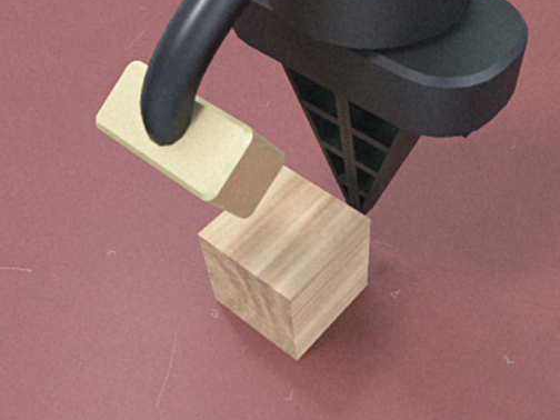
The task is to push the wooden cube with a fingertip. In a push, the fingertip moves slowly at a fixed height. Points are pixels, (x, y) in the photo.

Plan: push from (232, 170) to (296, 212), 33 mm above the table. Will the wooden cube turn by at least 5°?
Yes
